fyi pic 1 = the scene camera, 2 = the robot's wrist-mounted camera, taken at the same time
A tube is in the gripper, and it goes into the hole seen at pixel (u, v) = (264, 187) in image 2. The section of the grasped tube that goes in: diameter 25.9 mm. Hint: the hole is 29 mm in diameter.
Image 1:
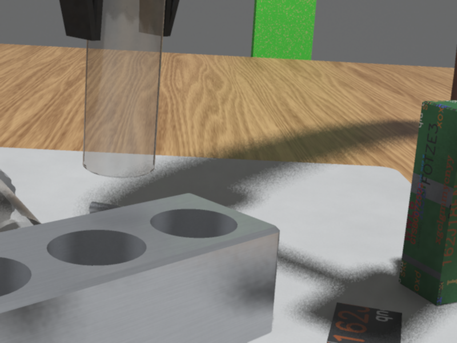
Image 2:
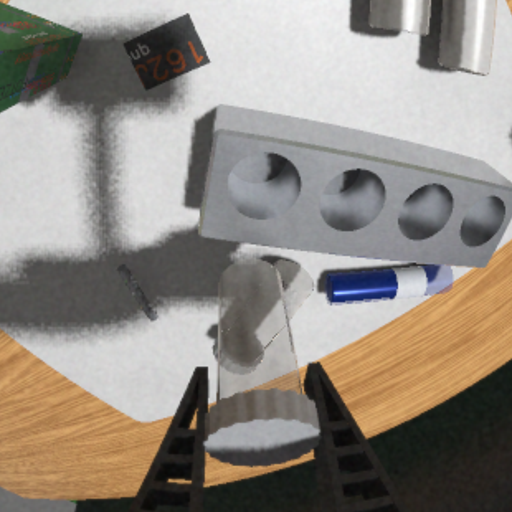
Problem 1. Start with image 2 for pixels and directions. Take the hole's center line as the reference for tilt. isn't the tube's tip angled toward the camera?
no
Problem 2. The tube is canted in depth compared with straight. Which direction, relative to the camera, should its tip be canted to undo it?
Toward the camera
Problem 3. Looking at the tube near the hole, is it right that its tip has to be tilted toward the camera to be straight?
Yes
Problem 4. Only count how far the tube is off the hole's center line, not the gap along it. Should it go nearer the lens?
Yes
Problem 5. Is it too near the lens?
No
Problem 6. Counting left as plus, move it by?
-10 mm
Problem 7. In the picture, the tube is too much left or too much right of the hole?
Too much left
